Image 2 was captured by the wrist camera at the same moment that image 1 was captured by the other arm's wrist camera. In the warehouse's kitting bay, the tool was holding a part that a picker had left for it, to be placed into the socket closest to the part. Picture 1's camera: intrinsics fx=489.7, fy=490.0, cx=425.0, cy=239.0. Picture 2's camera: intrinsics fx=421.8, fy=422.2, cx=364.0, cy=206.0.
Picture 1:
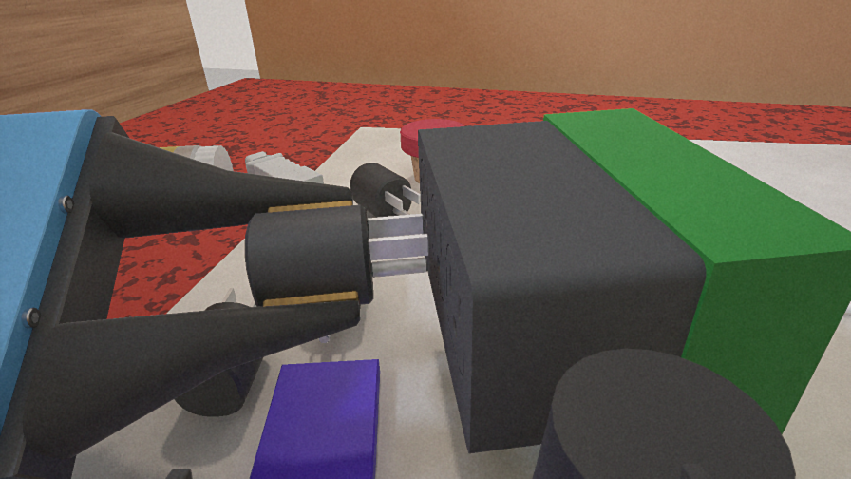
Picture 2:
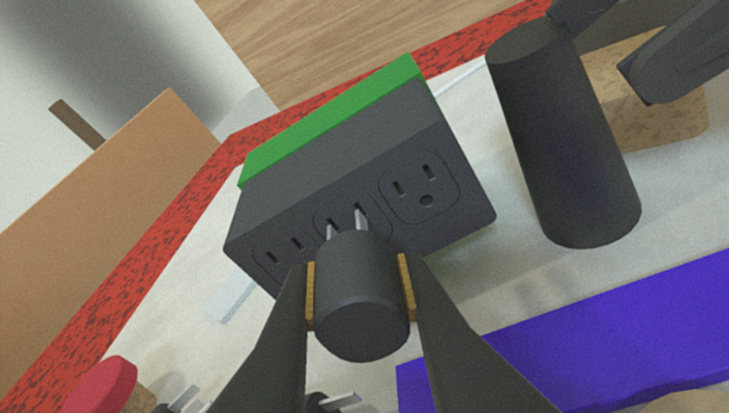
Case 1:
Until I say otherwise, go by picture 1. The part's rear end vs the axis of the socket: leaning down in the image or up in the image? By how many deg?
0°

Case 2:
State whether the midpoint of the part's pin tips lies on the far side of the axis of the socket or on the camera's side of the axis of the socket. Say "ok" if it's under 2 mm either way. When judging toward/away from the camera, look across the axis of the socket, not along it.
ok

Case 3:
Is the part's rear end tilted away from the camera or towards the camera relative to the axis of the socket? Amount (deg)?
0°
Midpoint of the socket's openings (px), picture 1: (437, 247)
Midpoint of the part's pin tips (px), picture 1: (426, 248)
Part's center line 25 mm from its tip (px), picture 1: (343, 256)
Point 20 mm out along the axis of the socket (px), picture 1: (372, 253)
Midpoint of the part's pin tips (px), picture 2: (354, 231)
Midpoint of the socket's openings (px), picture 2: (353, 226)
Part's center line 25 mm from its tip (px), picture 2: (357, 275)
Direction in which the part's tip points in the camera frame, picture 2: [-0.07, -0.55, 0.83]
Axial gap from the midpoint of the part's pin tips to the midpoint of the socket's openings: 3 mm
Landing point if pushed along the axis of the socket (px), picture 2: (353, 226)
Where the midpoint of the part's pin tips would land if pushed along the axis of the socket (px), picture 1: (437, 247)

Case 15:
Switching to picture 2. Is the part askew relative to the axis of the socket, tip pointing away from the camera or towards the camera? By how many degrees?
0°
